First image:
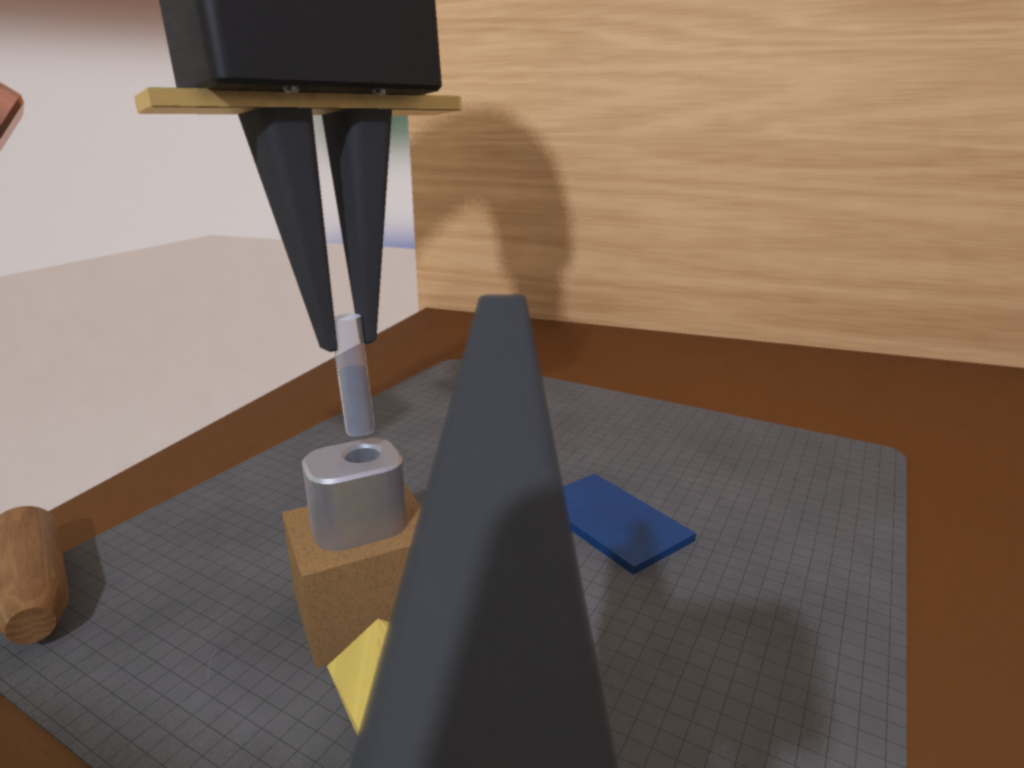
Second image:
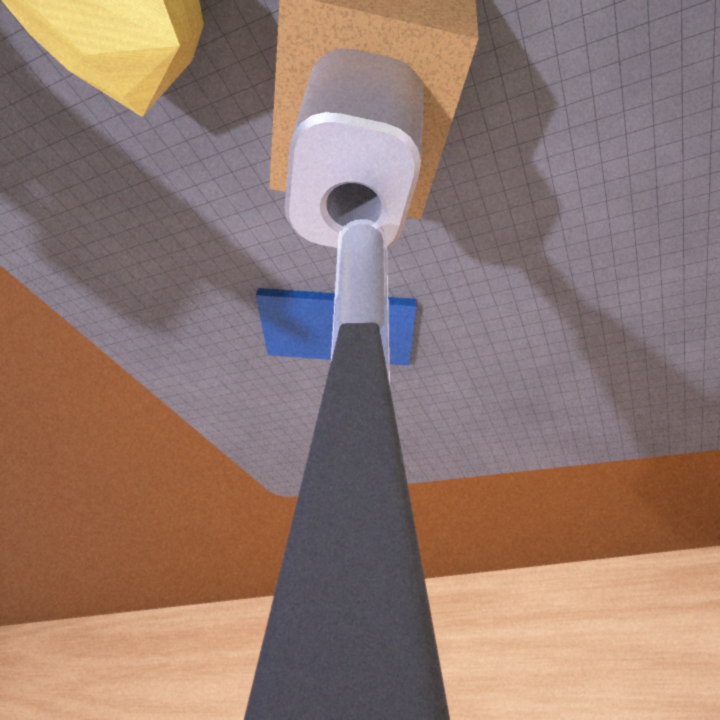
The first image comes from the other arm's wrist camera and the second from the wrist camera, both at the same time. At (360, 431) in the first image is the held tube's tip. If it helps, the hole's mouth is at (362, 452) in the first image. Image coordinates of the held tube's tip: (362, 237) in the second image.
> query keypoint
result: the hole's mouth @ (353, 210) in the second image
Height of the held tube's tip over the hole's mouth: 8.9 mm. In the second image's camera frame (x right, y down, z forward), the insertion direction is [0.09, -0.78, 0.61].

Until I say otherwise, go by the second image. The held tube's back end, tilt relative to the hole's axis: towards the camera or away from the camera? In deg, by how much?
Towards, 1°

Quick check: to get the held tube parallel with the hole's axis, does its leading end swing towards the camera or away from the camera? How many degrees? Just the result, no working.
Towards, 1°

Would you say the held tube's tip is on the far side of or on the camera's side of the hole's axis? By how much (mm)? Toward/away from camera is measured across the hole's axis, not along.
Far side, 1 mm

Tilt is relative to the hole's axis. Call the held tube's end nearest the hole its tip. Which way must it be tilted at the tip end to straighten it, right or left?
right

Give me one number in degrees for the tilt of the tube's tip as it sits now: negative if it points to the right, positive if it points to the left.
+4°
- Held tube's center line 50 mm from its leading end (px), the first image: (346, 325)
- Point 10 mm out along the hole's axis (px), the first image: (360, 433)
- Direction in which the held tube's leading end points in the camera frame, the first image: [0.05, 0.95, 0.32]
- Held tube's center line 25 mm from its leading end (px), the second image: (361, 304)
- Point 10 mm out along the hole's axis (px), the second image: (349, 234)
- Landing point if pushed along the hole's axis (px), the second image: (365, 216)
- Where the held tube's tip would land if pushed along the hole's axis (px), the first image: (362, 449)
